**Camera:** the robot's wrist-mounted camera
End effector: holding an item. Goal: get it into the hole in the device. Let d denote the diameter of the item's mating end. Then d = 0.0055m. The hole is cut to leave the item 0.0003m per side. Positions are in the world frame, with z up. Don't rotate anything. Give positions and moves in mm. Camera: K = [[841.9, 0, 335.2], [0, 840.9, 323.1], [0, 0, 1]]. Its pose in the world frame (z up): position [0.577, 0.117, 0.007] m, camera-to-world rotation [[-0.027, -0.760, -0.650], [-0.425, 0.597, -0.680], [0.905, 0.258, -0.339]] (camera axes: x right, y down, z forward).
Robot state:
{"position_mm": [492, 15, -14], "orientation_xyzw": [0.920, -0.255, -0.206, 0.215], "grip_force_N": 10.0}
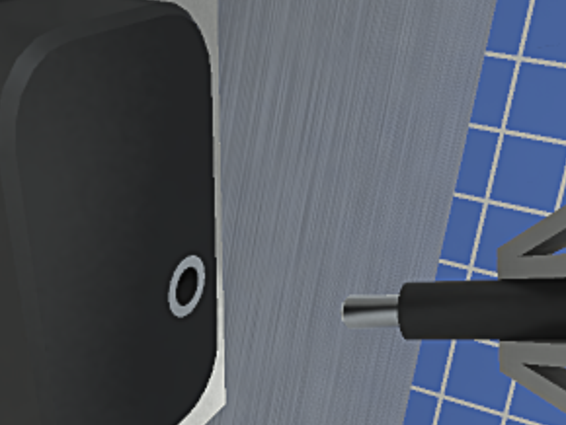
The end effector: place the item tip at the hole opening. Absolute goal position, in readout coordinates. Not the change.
[507, 35, -30]
